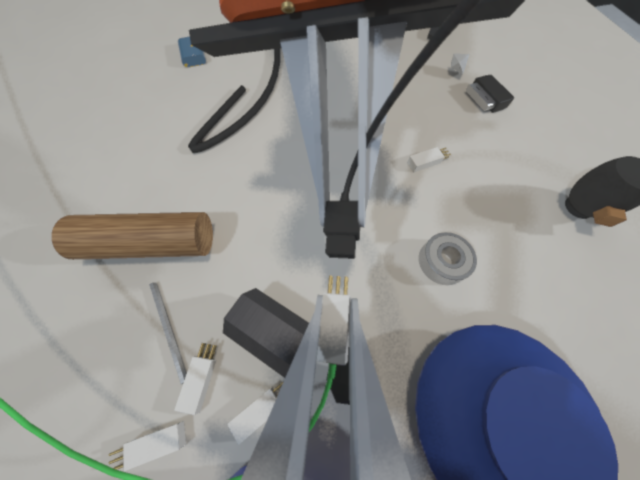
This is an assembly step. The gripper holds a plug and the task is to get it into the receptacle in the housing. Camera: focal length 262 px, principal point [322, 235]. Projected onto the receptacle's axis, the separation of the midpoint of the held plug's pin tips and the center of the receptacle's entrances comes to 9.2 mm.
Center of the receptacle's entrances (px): [340, 256]
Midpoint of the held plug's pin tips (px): [338, 276]
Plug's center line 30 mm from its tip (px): [333, 348]
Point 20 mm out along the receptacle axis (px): [337, 301]
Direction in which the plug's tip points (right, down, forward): [0.09, -0.96, 0.27]
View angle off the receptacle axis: 78°
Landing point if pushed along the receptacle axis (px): [340, 256]
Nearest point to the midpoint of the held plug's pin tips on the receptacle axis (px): [338, 276]
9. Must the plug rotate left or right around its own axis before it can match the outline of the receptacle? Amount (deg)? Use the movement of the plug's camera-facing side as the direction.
0°
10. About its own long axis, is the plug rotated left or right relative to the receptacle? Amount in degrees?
0°
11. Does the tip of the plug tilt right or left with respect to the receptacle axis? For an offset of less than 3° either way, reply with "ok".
ok
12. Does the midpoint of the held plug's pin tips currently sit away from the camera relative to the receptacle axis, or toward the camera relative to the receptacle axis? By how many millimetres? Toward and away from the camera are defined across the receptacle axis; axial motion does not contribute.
Hard to tell from this view: probably between 6 mm toward and 4 mm away. A closer look or another angle would help.
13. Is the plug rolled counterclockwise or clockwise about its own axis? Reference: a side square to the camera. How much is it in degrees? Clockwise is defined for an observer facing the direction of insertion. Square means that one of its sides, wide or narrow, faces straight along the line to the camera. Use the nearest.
Counterclockwise, 9°
